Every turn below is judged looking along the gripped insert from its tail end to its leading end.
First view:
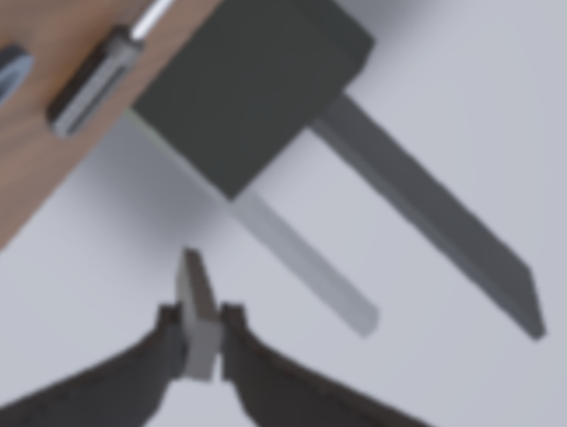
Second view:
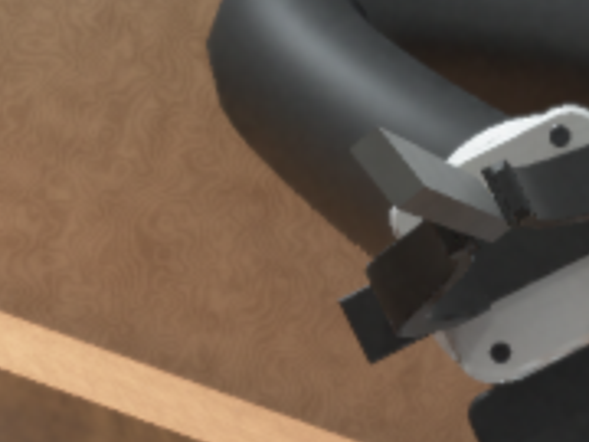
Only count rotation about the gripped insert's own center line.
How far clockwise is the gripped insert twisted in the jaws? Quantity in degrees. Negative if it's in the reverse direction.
12

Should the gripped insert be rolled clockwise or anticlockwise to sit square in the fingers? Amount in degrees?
anticlockwise, 12 degrees
